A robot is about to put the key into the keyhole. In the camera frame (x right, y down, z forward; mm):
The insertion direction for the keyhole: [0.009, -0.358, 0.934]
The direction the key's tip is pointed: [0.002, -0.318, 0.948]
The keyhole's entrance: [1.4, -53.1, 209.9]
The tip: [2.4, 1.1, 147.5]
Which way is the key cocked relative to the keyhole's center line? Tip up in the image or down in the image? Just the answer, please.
Down
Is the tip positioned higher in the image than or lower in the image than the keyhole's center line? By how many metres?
0.0282 m lower
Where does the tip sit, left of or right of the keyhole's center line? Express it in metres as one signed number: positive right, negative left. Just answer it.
0.0016
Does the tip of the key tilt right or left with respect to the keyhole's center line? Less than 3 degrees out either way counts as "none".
none
